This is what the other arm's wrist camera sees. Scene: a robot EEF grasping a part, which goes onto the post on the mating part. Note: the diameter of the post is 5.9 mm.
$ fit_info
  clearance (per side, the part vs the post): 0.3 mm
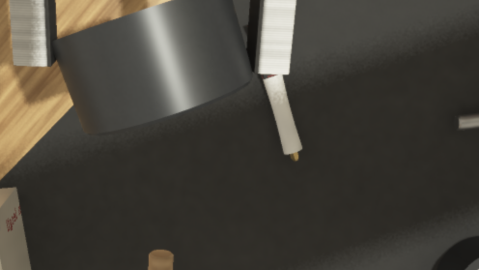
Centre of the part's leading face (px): (169, 105)
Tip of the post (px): (161, 253)
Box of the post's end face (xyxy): [150, 249, 171, 257]
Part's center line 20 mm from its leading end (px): (139, 15)
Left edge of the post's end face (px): (150, 253)
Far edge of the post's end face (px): (161, 249)
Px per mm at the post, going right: 4.2
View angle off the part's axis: 82°
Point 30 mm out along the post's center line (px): (166, 127)
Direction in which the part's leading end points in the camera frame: [0.30, 0.90, 0.32]
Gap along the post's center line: 34.6 mm
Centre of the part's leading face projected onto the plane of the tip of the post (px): (163, 250)
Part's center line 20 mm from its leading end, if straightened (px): (173, 10)
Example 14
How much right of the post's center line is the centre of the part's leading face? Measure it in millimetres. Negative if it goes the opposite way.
0.5
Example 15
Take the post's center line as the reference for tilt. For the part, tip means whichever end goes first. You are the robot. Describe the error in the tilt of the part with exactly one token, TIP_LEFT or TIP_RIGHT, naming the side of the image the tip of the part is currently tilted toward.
TIP_RIGHT
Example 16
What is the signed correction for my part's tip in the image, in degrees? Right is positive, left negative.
-21°
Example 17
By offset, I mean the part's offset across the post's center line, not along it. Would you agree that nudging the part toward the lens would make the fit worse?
No
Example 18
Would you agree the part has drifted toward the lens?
No
